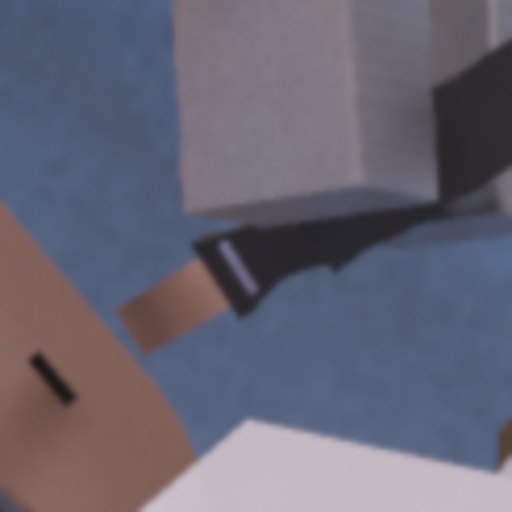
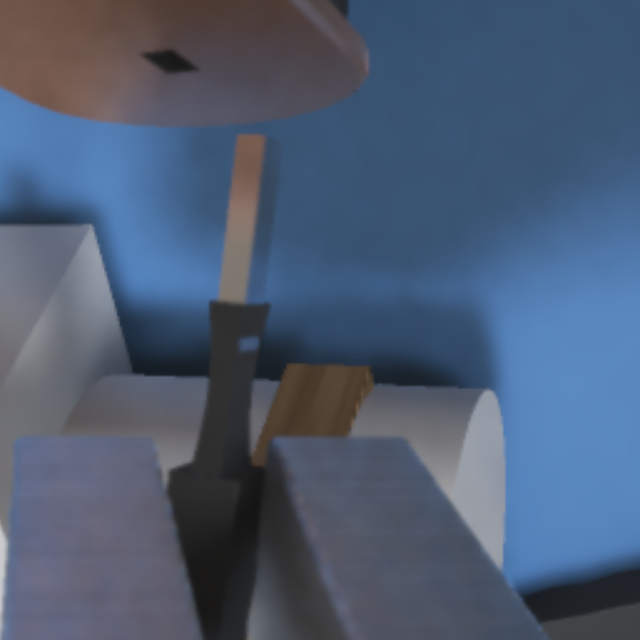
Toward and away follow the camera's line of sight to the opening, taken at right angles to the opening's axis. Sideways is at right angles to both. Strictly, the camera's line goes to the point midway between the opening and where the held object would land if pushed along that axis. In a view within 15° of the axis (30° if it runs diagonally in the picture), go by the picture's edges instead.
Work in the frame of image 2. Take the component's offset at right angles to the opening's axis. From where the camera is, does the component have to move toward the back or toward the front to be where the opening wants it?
back
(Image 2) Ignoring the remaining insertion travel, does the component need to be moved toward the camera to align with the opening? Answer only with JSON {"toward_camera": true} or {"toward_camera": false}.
{"toward_camera": false}
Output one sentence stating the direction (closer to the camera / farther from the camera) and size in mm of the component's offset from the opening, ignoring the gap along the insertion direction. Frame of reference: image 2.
The component is 1.0 mm closer to the camera.
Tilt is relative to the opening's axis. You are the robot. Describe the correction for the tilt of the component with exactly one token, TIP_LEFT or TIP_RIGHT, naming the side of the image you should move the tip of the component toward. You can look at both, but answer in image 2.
TIP_LEFT
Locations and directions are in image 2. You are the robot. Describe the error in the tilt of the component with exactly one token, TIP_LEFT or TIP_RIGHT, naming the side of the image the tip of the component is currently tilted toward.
TIP_RIGHT
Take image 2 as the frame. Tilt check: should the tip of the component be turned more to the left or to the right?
left
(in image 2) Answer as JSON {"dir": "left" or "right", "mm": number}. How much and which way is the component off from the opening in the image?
{"dir": "right", "mm": 5.9}
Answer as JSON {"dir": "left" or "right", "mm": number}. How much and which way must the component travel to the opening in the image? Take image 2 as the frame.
{"dir": "left", "mm": 5.9}
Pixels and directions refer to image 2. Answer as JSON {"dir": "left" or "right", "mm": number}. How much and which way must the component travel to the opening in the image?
{"dir": "left", "mm": 5.9}
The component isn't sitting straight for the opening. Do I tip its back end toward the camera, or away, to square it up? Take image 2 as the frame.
Toward
